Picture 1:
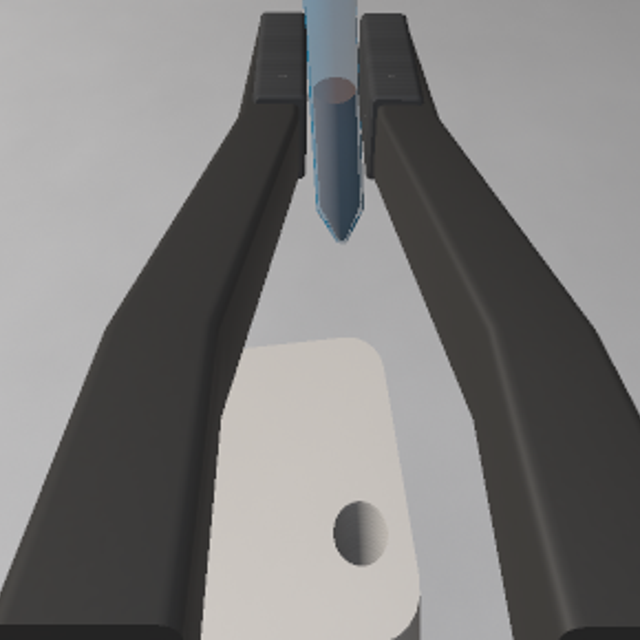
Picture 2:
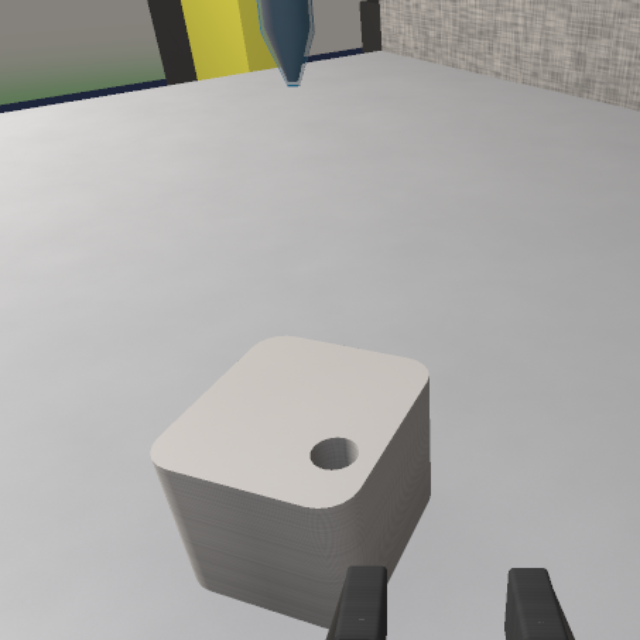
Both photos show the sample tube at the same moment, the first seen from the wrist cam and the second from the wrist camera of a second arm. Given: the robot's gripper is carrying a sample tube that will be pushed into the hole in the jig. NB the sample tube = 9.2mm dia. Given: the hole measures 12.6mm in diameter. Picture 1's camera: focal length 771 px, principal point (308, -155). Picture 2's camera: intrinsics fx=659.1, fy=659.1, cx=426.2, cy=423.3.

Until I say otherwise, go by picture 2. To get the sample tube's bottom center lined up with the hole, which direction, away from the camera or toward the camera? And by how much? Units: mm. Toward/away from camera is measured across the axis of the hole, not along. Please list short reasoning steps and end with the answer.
Picture 2: bottom at (293, 85), hole at (334, 453)
Picture 1: bottom at (341, 239), hole at (360, 532)
Let g be the gap along the axis, d the offset away from picture 2's camera, and s the offset to the right in picture 2
s ≈ 1.7 mm
In picture 2 it looks 66.5 mm out along the axis: 0.76 g + 0.66 d = 66.5
In picture 1 it looks -0.7 mm across the axis (right is positive): -0.58 d + 0.81 s = -0.7
Solving: g = 84.4 mm, d = 3.6 mm
So: 3.6 mm toward

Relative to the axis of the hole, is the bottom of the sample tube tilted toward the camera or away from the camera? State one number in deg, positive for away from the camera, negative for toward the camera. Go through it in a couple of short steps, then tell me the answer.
If it were straight, the sample tube would be seen about 78° from end-on
It's seen about 80° from end-on
Its back end leans 80 - 78 = 2° away from the camera, so its bottom points toward the camera
So: -2

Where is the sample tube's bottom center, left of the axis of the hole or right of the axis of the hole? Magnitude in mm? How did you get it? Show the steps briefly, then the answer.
Bottom at (293, 85), hole at (334, 453)
Gap along the axis ≈ 84.8 mm
Pushed straight in, it lands at (339, 443)
Its miss has a component of 6.7 px right
Scale that way ≈ 3.9 px/mm
Offset = 6.7 / 3.9 = 1.7 mm
So: 1.7 mm right
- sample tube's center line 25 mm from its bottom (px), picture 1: (336, 133)
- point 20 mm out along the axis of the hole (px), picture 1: (357, 476)
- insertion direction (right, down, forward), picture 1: [0.06, 0.93, 0.35]
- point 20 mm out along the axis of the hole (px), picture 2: (325, 390)
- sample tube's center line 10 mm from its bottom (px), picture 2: (286, 21)
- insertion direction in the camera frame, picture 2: [0.02, 0.78, 0.63]
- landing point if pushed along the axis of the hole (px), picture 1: (356, 512)
